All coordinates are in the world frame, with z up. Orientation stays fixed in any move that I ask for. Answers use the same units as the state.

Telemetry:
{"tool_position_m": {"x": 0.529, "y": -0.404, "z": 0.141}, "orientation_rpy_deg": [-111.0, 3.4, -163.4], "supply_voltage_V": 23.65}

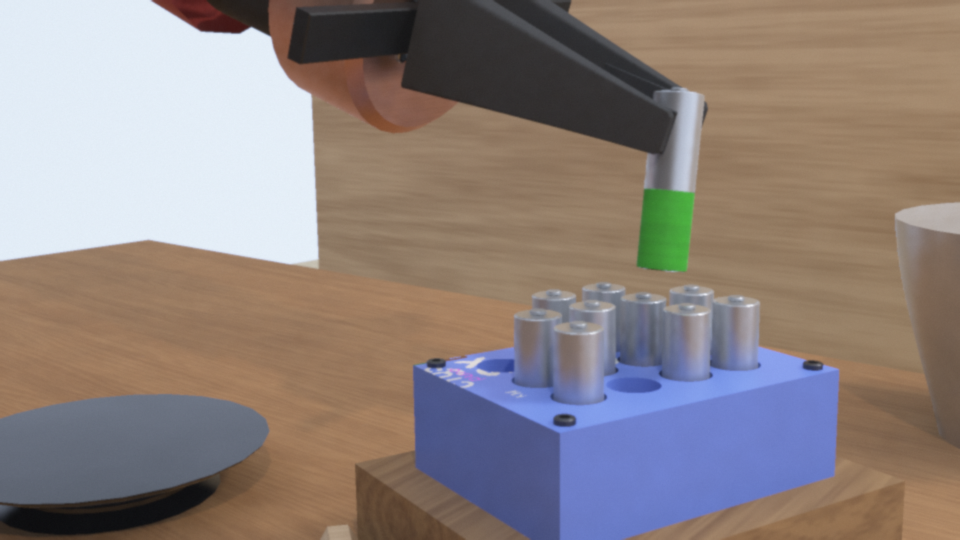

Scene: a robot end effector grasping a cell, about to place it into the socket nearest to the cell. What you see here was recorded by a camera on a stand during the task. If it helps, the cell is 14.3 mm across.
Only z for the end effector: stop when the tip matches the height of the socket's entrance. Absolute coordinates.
{"x": 0.529, "y": -0.404, "z": 0.106}
